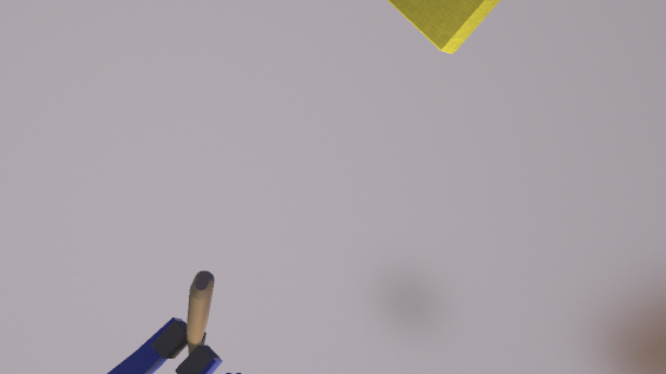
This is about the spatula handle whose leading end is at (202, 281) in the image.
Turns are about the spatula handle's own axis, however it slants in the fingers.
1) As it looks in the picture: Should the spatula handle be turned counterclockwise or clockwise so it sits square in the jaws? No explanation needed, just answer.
clockwise
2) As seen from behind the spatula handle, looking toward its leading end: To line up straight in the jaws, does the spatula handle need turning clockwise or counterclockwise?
counterclockwise
